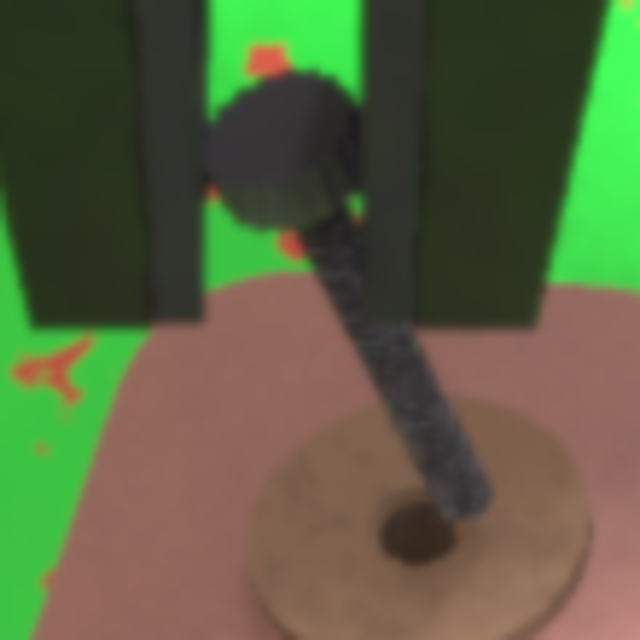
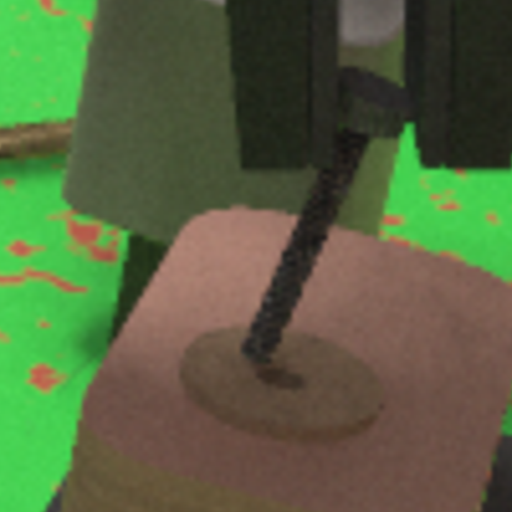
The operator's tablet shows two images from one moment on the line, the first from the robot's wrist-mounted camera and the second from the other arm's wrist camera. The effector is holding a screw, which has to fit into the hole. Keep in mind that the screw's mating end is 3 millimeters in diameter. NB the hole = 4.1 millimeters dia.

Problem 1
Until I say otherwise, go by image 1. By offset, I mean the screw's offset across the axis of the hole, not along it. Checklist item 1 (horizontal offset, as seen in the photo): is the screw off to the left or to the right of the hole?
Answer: Right

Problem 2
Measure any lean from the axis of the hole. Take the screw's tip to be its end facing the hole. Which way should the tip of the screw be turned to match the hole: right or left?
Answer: Left

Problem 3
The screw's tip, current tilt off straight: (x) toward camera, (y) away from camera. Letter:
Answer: x

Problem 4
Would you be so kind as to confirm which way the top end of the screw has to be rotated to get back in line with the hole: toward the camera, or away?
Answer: Toward
